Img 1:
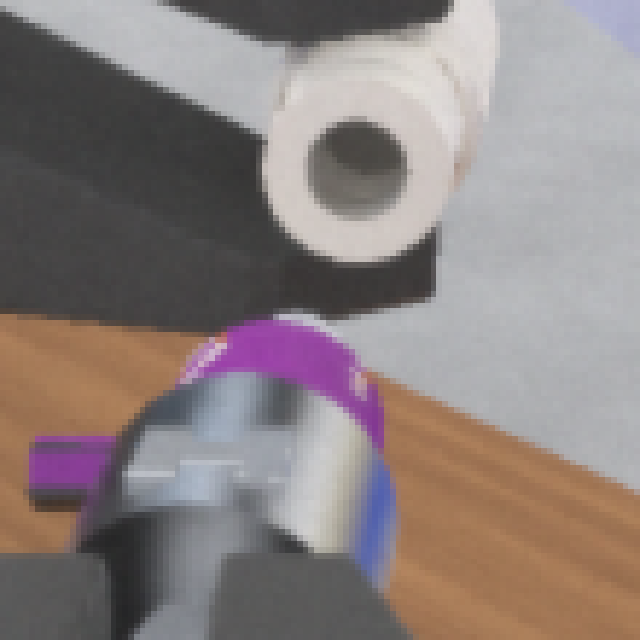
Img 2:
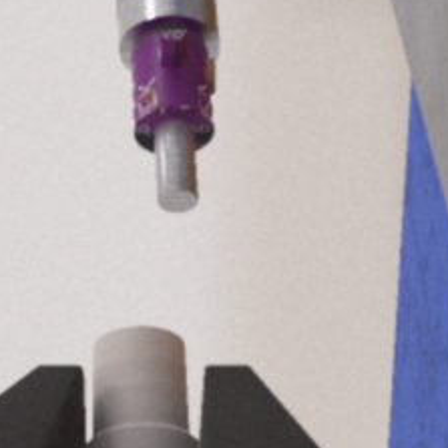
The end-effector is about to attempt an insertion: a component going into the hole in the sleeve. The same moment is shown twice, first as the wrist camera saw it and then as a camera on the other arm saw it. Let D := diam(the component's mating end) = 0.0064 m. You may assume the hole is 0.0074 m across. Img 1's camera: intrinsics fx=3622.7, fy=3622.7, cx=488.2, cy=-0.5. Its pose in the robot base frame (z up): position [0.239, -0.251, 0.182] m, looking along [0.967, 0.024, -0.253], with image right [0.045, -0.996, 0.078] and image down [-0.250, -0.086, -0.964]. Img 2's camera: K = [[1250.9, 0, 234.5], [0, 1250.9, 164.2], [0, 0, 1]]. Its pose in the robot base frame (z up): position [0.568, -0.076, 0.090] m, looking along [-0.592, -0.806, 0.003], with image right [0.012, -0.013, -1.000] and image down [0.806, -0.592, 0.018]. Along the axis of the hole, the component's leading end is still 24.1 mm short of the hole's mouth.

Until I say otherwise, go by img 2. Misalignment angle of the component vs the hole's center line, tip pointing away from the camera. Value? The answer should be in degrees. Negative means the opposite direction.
0

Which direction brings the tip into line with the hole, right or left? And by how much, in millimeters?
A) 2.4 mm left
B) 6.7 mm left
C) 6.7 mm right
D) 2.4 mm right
B

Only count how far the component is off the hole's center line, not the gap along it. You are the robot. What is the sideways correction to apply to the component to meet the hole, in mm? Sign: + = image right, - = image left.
-6.7 mm

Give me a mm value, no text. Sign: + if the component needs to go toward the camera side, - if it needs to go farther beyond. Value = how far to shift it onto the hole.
-1.8

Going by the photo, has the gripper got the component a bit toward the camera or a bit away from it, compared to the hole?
A bit toward the camera, 1.8 mm.
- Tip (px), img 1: (297, 359)
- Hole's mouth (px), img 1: (356, 170)
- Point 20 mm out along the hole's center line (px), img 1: (333, 244)
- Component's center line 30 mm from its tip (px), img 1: (247, 513)
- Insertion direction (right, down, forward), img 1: [0.04, -0.19, 0.98]
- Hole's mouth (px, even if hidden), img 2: (138, 348)
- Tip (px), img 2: (178, 202)
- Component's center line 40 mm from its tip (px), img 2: (167, 12)
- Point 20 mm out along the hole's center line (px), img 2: (135, 232)
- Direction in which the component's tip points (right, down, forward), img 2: [0.07, 0.80, -0.59]
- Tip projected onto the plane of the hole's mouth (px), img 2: (185, 340)
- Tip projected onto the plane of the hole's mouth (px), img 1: (329, 260)
